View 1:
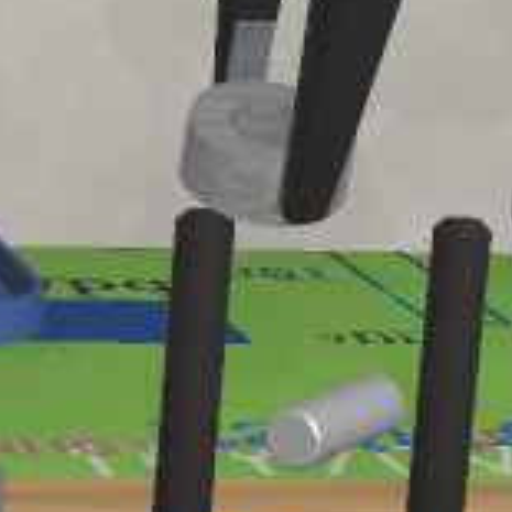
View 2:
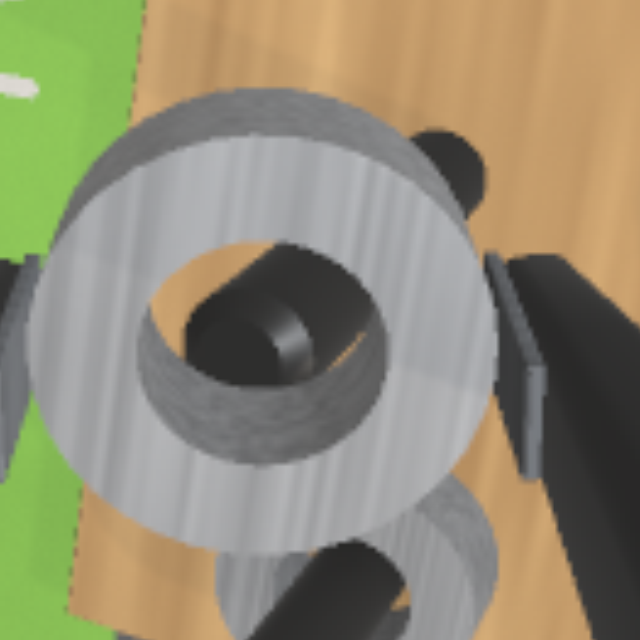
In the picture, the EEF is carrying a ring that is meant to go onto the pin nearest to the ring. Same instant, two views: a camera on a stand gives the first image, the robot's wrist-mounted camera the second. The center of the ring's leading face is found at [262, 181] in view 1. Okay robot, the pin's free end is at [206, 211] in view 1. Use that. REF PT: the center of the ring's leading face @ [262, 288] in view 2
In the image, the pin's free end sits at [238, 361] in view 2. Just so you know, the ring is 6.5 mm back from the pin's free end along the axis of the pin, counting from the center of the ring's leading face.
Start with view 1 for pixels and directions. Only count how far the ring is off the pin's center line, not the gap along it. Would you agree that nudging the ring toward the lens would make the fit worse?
Yes
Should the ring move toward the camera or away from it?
away
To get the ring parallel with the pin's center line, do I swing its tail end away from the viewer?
Yes
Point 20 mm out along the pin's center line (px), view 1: [214, 104]
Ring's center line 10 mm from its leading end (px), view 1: [270, 135]
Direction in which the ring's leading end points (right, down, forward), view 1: [-0.14, 0.85, 0.51]
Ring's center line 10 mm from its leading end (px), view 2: [262, 341]
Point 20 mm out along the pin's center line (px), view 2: [130, 456]
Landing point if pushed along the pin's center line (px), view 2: [292, 263]
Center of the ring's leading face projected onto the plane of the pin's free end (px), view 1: [259, 216]
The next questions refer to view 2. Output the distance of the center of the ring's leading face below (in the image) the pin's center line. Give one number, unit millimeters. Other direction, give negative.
-8.7
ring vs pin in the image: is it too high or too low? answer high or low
high
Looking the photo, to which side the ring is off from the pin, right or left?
Right
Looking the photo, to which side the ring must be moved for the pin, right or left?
Left
